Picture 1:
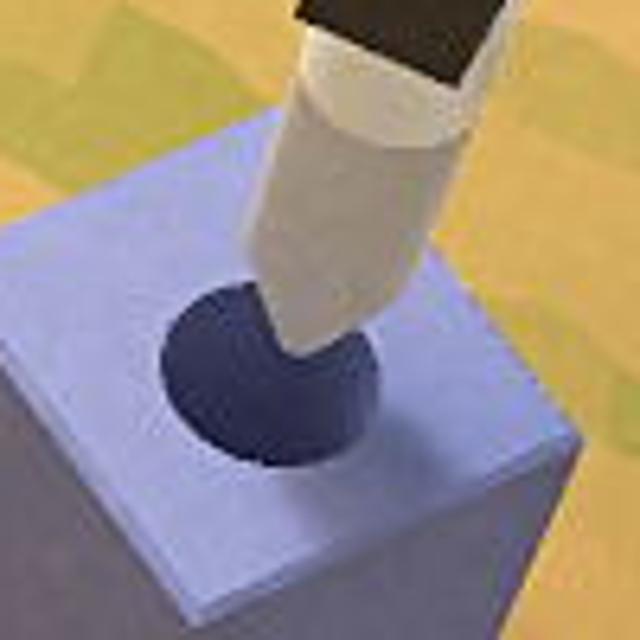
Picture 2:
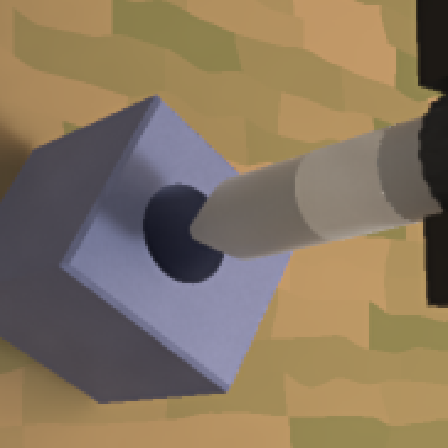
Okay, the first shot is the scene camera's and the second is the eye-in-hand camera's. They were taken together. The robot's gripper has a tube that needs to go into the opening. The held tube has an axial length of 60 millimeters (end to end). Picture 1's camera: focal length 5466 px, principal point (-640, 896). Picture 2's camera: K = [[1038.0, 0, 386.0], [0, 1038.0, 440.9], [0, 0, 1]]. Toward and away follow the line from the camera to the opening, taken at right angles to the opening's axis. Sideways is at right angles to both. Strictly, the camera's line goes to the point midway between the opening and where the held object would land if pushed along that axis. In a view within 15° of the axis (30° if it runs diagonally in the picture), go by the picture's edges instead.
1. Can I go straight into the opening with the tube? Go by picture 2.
Yes. It's lined up and straight, so guide it straight in.
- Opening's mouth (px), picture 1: (271, 373)
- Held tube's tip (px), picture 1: (299, 338)
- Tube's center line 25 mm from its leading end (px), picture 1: (379, 114)
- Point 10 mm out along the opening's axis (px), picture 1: (300, 289)
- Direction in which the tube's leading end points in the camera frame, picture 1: [-0.05, 0.49, 0.87]
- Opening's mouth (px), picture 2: (185, 233)
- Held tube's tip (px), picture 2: (198, 231)
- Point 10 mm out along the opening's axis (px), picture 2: (225, 223)
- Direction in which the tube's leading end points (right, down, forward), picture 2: [-0.72, 0.02, 0.70]
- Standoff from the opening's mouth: 4.5 mm
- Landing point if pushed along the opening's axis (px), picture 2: (180, 235)
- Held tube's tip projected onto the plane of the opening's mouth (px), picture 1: (286, 375)

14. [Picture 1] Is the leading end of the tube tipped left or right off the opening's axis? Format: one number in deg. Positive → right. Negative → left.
0
